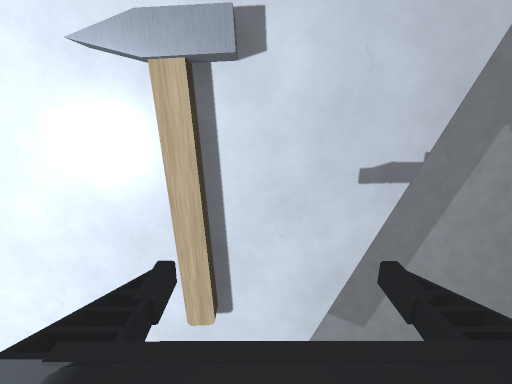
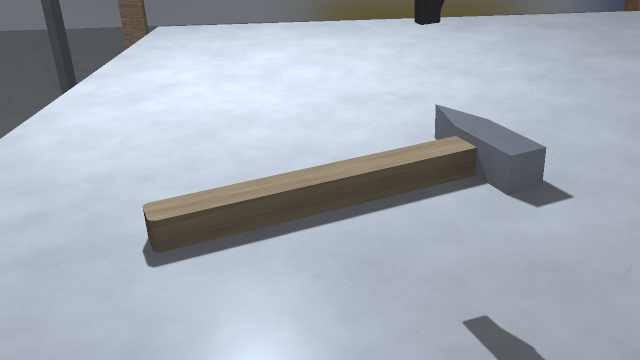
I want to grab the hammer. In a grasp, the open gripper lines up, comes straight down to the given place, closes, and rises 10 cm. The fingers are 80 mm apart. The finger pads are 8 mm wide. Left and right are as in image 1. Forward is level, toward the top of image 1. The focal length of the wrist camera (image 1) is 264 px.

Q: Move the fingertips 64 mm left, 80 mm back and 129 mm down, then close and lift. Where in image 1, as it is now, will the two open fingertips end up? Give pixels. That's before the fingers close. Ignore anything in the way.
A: (153, 268) and (238, 268)

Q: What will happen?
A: It swings in the fingers, since they grip too far from its center of mass.

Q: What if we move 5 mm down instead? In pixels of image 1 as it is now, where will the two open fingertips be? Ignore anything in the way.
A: (179, 265) and (372, 266)

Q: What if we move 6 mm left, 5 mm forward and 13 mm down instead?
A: (170, 244) and (352, 244)

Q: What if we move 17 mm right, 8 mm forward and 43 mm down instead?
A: (229, 213) and (376, 213)

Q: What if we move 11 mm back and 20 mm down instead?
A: (190, 267) and (356, 267)
